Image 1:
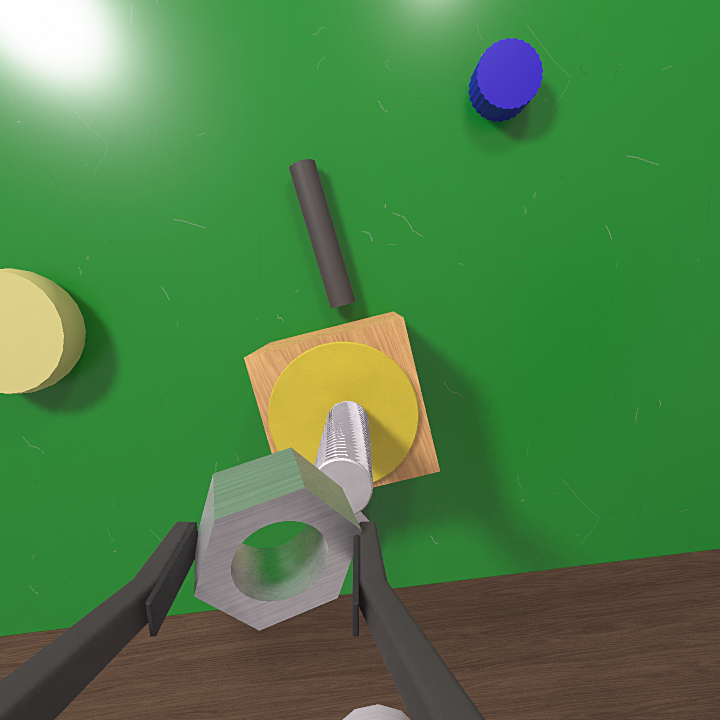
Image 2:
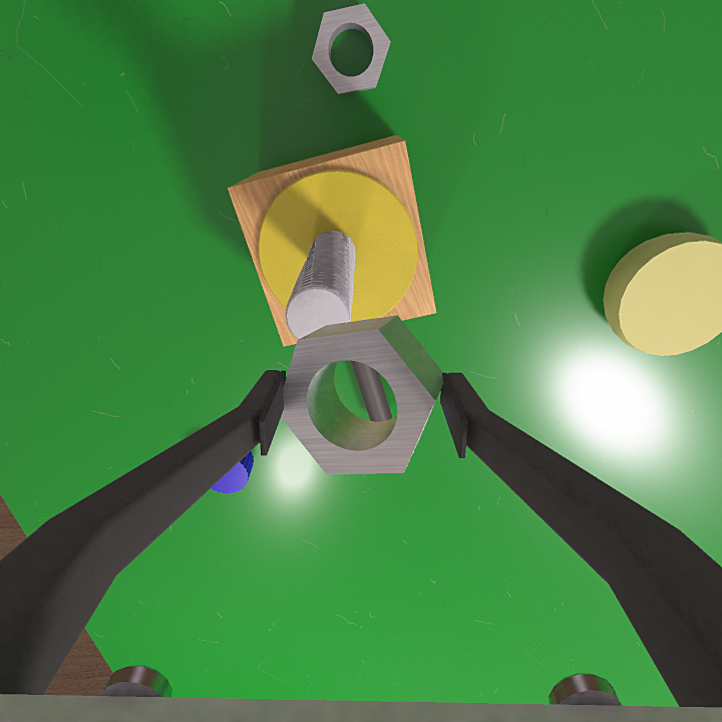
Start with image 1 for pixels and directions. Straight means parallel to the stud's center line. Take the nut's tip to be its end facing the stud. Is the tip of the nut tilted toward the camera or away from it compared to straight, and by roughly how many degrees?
Toward the camera, 7°
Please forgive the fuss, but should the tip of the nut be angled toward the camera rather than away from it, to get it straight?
No
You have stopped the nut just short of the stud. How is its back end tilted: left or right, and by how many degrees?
Right, 20°
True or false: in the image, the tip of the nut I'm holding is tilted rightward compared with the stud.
False
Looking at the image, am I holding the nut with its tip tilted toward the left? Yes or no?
Yes
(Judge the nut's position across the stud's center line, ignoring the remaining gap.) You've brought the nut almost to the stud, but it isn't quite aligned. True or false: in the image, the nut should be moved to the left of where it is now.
False
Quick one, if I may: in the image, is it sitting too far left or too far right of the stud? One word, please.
left
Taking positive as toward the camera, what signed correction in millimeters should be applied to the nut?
-2.3 mm
